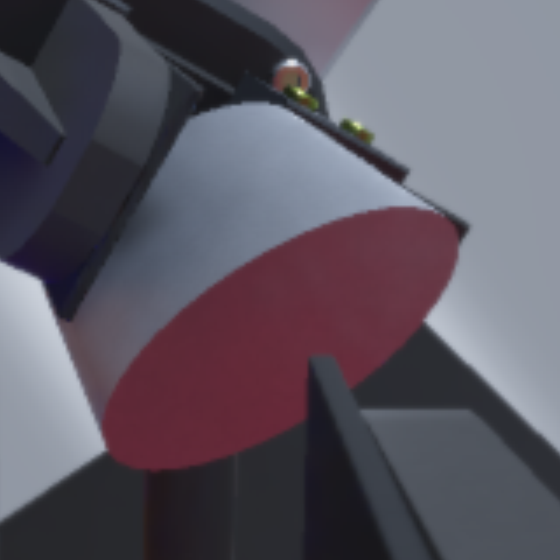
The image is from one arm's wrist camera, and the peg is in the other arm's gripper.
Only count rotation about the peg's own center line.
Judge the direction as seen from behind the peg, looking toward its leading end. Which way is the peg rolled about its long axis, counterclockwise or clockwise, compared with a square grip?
Counterclockwise
